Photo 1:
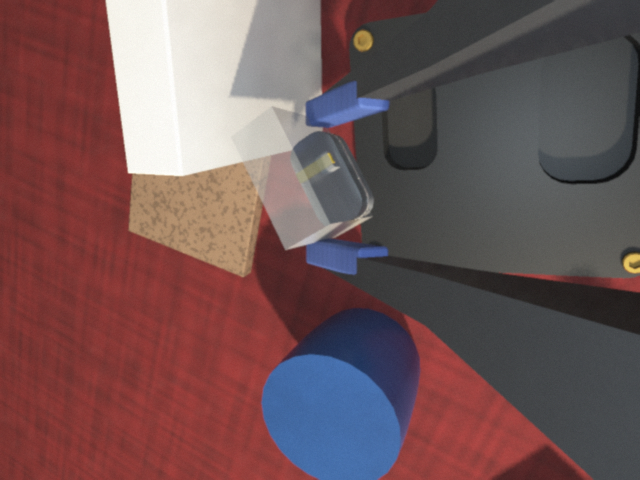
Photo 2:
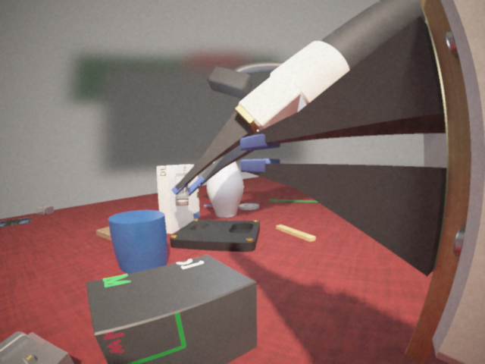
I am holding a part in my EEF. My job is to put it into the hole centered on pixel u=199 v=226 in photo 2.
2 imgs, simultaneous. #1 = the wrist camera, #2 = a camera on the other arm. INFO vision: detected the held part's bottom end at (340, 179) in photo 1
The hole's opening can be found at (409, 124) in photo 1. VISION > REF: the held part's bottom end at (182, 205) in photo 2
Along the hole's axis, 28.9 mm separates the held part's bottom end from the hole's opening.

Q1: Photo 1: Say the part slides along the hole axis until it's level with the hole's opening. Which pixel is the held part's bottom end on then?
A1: (368, 167)

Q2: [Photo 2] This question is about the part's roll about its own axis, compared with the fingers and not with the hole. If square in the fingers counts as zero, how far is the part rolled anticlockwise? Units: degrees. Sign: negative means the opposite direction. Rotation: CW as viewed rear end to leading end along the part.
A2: 28.1

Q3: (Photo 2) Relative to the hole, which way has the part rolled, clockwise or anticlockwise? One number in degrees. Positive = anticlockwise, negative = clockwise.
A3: 28.0

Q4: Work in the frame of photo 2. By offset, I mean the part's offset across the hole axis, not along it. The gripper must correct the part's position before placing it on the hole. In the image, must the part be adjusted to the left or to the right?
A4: To the right

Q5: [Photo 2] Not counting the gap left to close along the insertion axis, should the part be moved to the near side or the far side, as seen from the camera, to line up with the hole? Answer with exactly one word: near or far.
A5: far

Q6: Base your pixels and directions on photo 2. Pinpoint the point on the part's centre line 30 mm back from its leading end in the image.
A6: (181, 180)

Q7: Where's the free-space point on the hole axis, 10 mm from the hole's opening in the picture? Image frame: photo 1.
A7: (402, 125)

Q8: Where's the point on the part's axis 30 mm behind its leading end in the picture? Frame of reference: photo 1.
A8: (291, 178)

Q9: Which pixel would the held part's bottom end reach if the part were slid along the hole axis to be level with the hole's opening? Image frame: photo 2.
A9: (183, 229)

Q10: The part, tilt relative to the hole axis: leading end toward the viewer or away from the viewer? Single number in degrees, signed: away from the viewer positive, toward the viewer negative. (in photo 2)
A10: -9.7

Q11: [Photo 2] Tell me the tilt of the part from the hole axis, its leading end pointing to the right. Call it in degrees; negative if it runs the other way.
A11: -0.8

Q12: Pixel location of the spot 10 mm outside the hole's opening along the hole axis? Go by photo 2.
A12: (198, 218)
